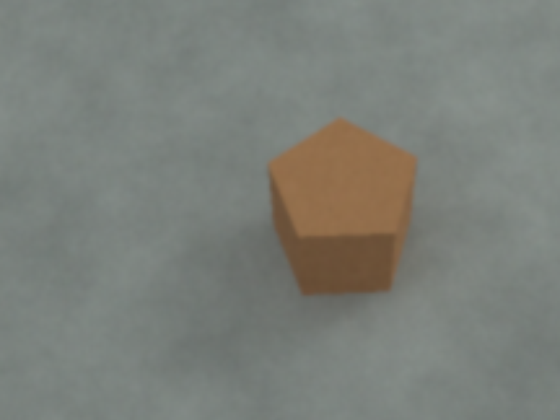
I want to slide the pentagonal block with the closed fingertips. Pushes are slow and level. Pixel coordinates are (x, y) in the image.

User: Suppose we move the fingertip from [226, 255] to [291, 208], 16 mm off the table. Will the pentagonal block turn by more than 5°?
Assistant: Yes
